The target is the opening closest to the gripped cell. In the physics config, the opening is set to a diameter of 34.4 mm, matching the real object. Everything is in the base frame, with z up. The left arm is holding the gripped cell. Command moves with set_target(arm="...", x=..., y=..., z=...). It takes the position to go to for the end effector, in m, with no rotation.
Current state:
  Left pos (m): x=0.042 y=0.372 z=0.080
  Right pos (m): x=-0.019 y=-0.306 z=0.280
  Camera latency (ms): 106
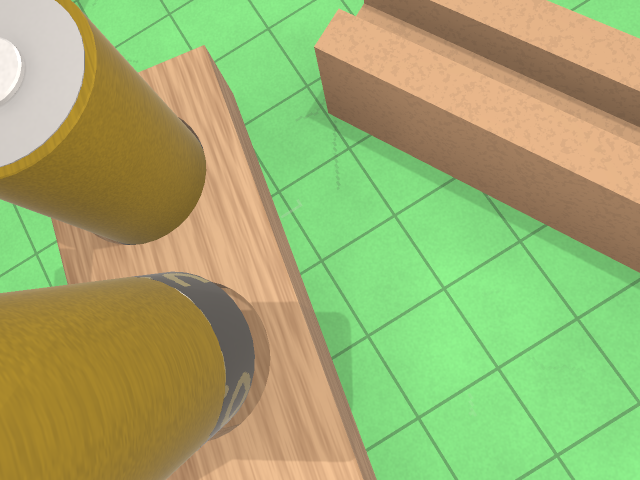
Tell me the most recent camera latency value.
106 ms
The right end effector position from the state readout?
x=-0.019 y=-0.306 z=0.280
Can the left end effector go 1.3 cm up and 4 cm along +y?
set_target(arm="left", x=0.042, y=0.412, z=0.093)
